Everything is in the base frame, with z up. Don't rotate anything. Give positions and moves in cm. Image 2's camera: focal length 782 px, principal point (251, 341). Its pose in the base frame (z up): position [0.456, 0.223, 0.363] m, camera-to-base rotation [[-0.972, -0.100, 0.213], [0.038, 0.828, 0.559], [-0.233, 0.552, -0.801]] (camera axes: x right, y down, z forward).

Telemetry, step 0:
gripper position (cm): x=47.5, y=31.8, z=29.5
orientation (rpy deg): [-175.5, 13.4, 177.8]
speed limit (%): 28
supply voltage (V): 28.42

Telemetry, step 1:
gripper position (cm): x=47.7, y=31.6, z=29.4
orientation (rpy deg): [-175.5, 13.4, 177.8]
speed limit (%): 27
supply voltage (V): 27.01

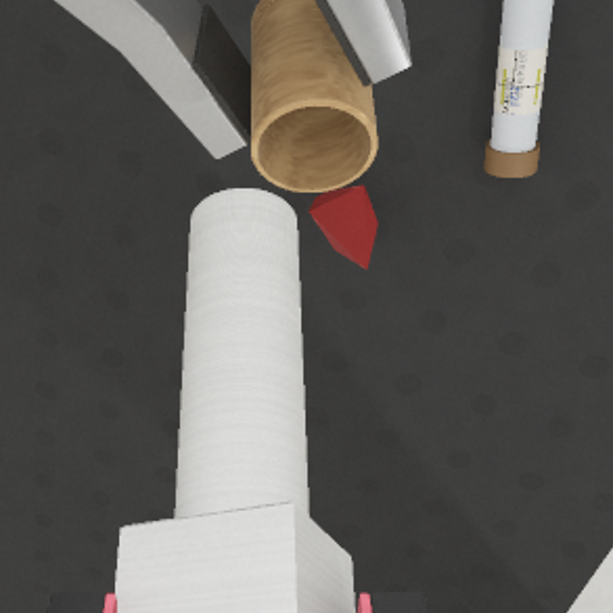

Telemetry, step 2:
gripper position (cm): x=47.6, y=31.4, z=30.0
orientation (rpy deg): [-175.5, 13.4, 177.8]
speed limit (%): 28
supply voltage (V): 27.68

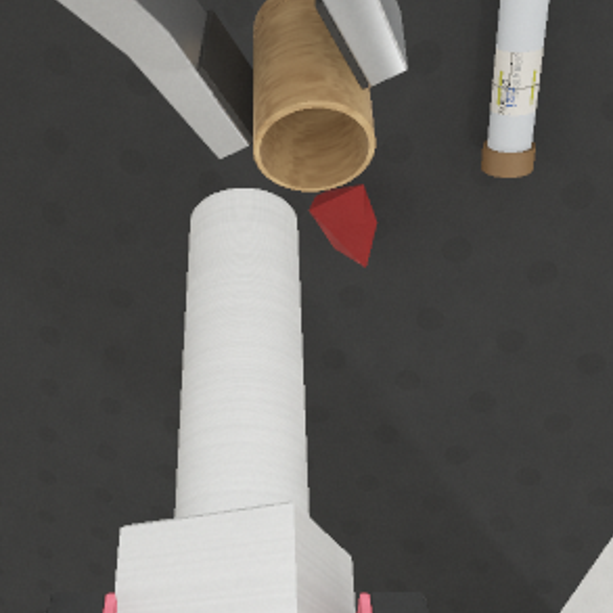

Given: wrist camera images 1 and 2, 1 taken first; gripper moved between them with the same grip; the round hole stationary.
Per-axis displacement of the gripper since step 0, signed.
x=0.1, y=-0.4, z=0.5

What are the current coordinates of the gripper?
x=47.6, y=31.4, z=30.0

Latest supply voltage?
27.68 V

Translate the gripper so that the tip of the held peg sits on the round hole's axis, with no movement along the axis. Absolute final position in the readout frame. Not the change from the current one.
x=46.3, y=32.0, z=29.4
